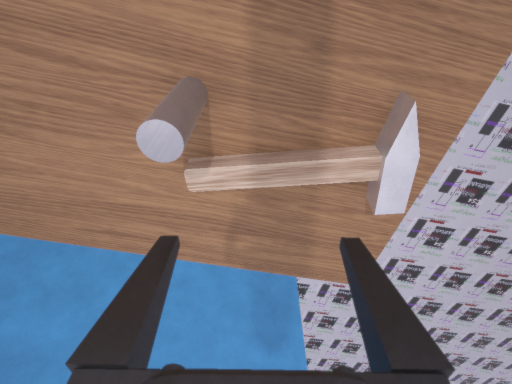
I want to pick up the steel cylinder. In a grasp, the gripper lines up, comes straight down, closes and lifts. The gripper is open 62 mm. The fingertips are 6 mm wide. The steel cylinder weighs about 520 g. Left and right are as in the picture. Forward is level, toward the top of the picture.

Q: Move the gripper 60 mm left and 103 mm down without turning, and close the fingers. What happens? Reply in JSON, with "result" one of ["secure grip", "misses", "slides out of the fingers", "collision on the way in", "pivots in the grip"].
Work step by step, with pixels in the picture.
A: Open fingertips: (126, 130) and (217, 130)
Their height above the table: 80 mm
Way in: clear.
The fingers overlap it by 20 mm from their tips.
Width at the pads: 28 mm
Once gripped, the pads press on it head-on.
Weight: about 520 g
Center of mass: (178, 113), 1 mm horizontally from the middle of where it's gripped
The pads can hold that.
Answer: {"result": "secure grip"}

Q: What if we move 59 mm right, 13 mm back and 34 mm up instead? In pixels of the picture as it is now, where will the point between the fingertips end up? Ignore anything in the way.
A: (447, 350)

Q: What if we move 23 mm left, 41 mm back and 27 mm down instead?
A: (215, 258)

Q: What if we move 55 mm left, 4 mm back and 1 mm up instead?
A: (119, 248)

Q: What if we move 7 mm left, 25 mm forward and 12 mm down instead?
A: (240, 167)

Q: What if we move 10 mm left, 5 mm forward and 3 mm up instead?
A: (231, 238)

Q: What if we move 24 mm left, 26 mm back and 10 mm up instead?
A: (199, 303)

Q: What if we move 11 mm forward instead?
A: (259, 218)

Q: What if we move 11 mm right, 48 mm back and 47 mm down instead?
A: (277, 242)
